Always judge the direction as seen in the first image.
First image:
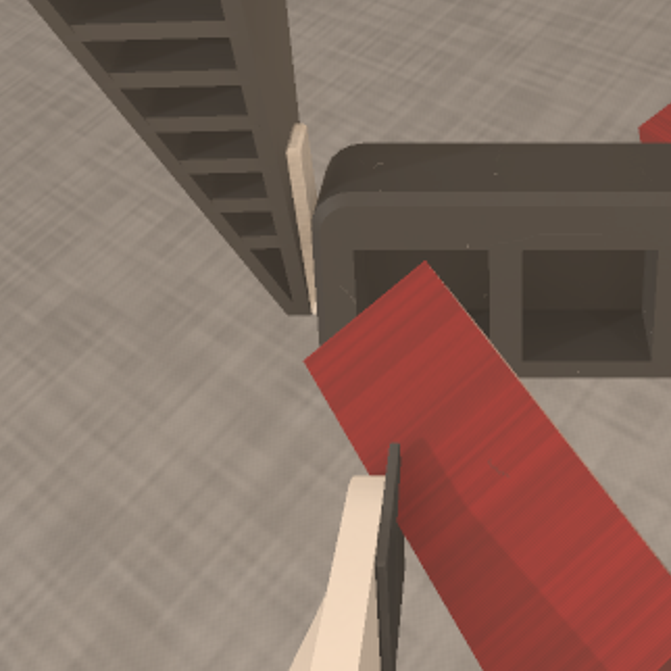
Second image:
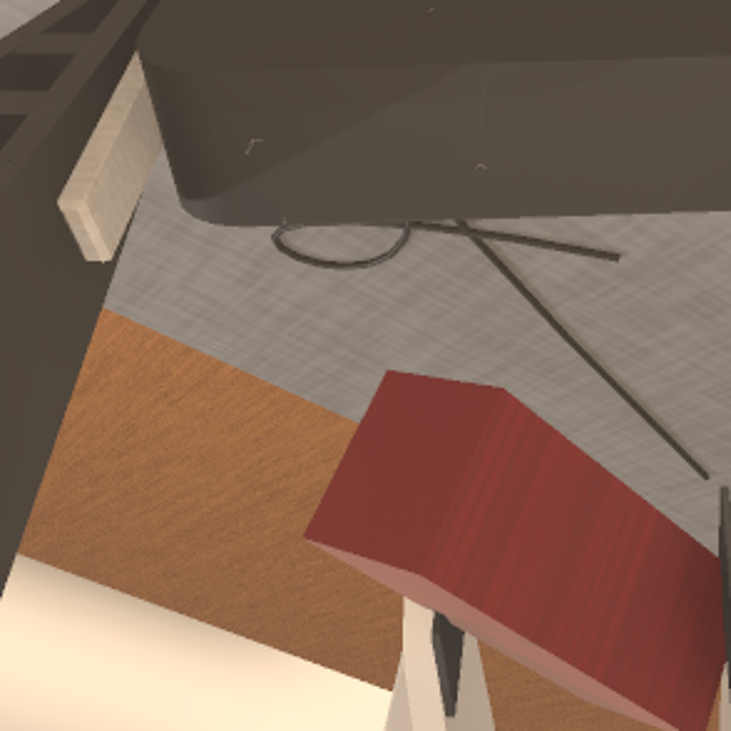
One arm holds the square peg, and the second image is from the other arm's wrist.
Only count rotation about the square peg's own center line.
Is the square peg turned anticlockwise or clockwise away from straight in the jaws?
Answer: anticlockwise

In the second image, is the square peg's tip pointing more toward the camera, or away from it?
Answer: toward

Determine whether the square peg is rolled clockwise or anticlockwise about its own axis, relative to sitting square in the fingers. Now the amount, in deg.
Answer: anticlockwise, 26°

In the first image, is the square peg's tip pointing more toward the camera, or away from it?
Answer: away
